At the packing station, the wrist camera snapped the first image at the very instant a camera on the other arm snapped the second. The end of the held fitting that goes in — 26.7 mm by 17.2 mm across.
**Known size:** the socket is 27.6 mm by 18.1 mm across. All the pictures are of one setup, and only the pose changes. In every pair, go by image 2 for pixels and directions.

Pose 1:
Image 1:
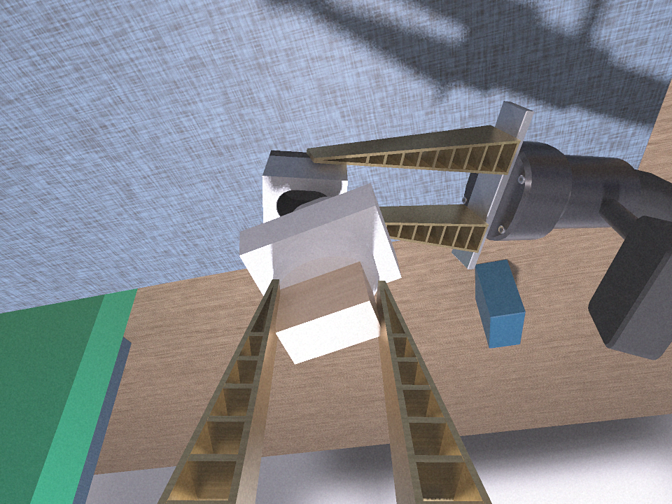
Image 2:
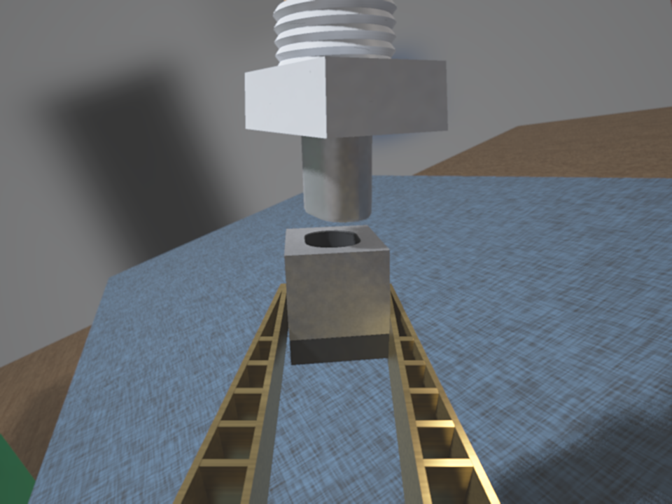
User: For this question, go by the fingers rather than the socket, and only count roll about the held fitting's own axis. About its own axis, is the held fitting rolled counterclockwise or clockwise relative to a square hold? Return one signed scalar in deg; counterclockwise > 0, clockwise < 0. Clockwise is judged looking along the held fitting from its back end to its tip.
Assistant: +21

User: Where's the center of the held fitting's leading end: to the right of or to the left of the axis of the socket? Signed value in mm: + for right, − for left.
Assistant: +2.1

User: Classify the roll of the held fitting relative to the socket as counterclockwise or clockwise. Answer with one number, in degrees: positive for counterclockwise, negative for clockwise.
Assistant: +24

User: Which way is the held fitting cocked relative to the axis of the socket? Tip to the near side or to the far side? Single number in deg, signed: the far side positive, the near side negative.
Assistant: +5

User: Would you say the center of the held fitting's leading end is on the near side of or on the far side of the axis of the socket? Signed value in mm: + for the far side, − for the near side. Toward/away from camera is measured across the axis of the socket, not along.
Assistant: -6.8
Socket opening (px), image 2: (331, 238)
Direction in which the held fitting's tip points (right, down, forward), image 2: [0.02, 0.95, 0.31]

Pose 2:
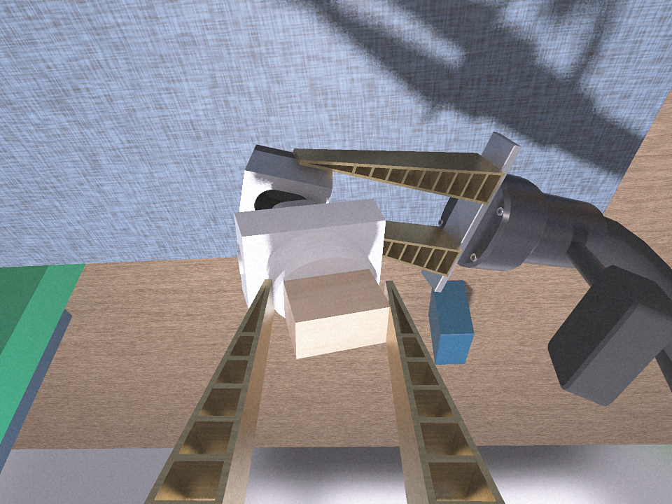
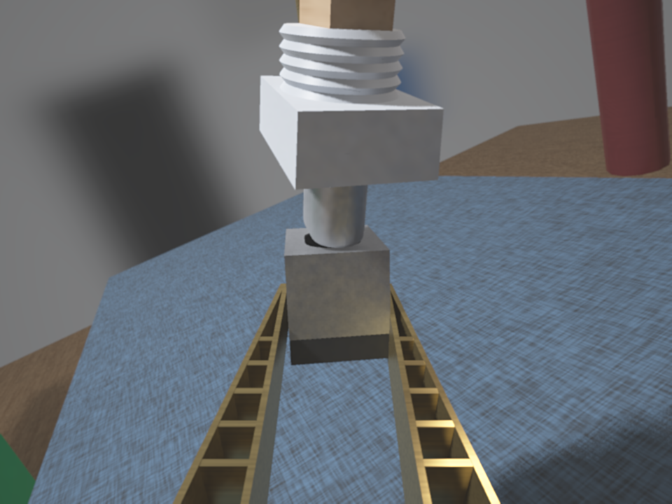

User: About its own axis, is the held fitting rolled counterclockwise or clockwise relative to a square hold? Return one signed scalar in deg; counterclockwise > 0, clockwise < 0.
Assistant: -1

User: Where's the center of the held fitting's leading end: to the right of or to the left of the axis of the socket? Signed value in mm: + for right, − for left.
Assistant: +0.4

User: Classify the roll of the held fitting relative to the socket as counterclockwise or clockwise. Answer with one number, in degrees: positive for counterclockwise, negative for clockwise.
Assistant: +11

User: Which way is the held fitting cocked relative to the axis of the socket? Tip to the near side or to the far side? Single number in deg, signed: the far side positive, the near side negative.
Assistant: +15

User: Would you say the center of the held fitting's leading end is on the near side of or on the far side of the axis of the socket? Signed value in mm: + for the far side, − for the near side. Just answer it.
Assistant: -6.0
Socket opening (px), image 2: (331, 238)
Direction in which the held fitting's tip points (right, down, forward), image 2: [-0.04, 0.88, 0.47]

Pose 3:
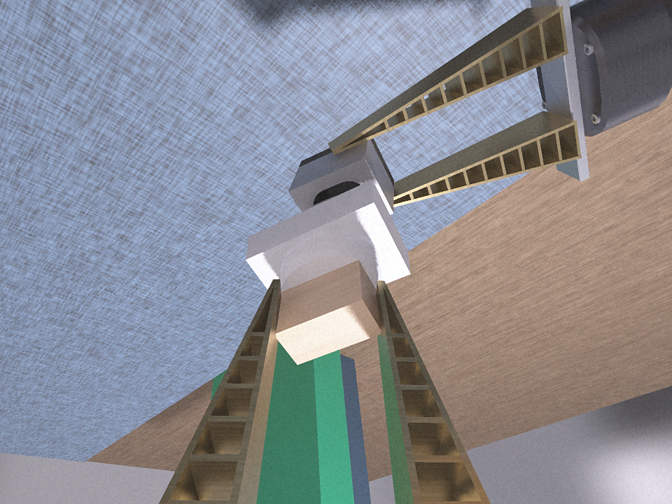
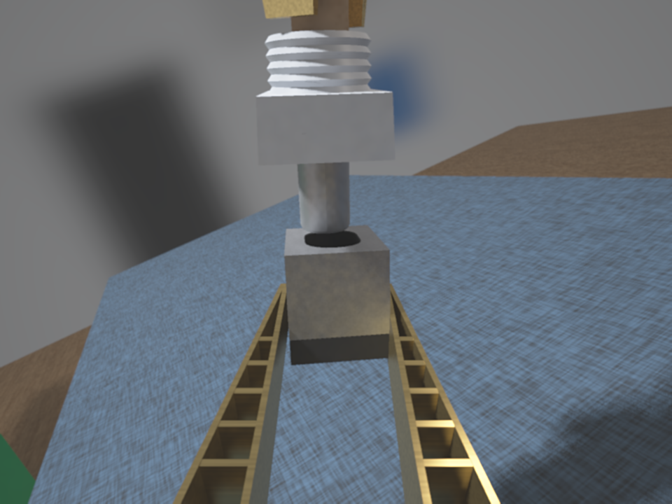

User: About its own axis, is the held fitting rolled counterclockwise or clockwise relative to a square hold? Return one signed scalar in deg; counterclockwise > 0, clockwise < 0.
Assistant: +28

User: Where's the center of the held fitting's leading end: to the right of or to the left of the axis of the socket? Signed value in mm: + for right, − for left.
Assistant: -2.2

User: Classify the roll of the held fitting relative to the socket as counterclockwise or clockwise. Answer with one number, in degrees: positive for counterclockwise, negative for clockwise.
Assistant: -1

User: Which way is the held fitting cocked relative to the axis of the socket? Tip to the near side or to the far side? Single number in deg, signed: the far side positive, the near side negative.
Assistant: +8

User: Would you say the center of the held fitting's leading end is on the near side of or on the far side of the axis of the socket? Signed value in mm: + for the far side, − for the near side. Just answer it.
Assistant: +6.4
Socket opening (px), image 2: (331, 238)
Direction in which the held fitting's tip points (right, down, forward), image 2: [0.03, 0.93, 0.36]
